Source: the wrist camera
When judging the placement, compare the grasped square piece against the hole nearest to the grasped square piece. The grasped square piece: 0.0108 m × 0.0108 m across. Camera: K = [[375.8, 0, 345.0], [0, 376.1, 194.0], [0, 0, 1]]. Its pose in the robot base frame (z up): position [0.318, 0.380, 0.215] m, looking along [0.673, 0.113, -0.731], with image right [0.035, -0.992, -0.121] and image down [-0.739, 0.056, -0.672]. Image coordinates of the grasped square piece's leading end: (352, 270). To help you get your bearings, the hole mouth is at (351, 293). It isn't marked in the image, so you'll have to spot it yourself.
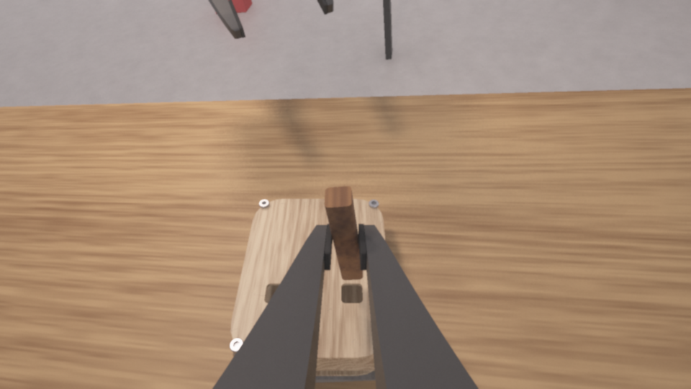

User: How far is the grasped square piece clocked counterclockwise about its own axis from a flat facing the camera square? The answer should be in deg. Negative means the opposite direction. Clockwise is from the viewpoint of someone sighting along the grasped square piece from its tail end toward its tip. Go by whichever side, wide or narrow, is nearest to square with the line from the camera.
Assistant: -9
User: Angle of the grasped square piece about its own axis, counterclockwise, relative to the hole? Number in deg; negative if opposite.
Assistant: 0
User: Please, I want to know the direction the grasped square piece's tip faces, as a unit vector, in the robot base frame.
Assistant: [0.00, 0.01, -1.00]
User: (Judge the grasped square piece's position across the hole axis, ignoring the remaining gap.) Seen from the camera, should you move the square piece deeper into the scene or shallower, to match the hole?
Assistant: Shallower
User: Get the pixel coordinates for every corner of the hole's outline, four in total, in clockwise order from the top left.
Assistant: (341, 283), (362, 283), (363, 303), (341, 303)
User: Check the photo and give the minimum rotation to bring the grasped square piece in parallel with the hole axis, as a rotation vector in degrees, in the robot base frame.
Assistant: [7, 0, 0]
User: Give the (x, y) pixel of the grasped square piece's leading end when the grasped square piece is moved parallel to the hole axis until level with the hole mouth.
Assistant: (351, 289)
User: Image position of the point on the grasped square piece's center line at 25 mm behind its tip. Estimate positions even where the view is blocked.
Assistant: (346, 241)
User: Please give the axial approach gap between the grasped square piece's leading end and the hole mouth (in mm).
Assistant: 20.0
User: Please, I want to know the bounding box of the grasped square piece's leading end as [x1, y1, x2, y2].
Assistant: [341, 260, 363, 280]
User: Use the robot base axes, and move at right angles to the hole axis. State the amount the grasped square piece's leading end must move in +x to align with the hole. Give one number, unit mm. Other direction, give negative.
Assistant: -1.9
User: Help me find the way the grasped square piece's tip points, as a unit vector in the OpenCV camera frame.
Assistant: [0.11, 0.67, 0.73]
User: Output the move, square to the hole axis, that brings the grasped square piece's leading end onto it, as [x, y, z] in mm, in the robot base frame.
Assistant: [-1.9, -0.1, 0.0]
